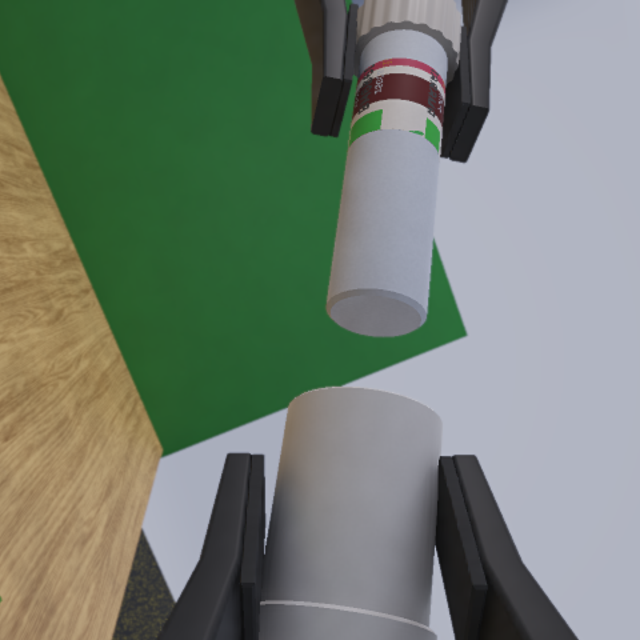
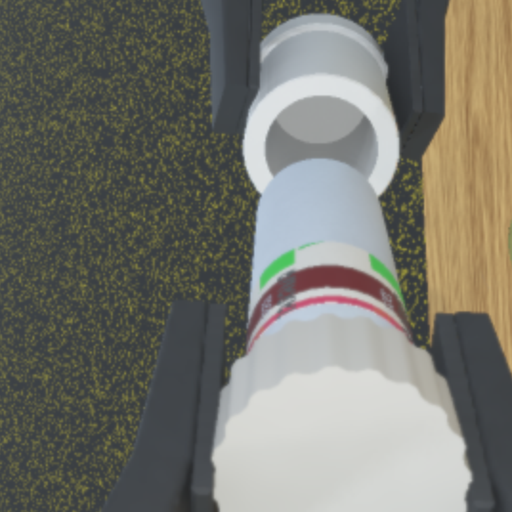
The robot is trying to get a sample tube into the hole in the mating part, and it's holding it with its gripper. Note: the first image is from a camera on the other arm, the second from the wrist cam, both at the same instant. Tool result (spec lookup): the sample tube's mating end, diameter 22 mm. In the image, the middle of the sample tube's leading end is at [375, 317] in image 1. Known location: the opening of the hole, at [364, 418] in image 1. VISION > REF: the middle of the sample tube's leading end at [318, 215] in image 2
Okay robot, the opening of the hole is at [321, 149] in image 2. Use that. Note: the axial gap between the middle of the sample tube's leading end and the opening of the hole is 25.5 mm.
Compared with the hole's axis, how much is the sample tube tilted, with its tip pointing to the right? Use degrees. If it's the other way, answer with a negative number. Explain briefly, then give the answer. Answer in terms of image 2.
Tip at [318, 215]
50 mm back along its center line: [328, 337]
If it were straight, that would be at [323, 352]
The difference has a component of 5.8 px to the right
At about 7.36 px/mm, that's 5.8 / 7.36 = 0.8 mm
Its rear end leans asin(0.8 / 50) = 1° that way, so its tip points to the left
Final answer: -1
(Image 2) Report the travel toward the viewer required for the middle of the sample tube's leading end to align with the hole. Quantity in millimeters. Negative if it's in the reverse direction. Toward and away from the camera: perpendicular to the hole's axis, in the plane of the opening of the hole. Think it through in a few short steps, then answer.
Image 2: tip at [318, 215], hole at [321, 149]
Image 1: tip at [375, 317], hole at [364, 418]
Let g be the gap along the axis, d the offset away from image 2's camera, and s the offset to the right in image 2
s ≈ -0.9 mm
In image 2 it looks 11.8 mm out along the axis: 0.32 g + 0.95 d + 0.01 s = 11.8
In image 1 it looks 22.2 mm out along the axis: 0.93 g - 0.36 d + 0.1 s = 22.2
Solving: g = 25.5 mm, d = 3.9 mm
Final answer: 3.9
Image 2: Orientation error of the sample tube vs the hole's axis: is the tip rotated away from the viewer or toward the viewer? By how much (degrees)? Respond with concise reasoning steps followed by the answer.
Tip at [318, 215]
50 mm back along its center line: [328, 337]
If it were straight, that would be at [323, 352]
The difference has a component of 14.3 px toward the viewer
At about 6.53 px/mm, that's 14.3 / 6.53 = 2.2 mm
Its rear end leans asin(2.2 / 50) = 3° that way, so its tip points away from the viewer
Final answer: 3° away
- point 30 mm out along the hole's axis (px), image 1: [379, 290]
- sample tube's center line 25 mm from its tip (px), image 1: [386, 220]
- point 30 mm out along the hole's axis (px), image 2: [323, 204]
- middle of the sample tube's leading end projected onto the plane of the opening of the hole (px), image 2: [317, 168]
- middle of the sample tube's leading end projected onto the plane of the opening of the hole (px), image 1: [362, 425]
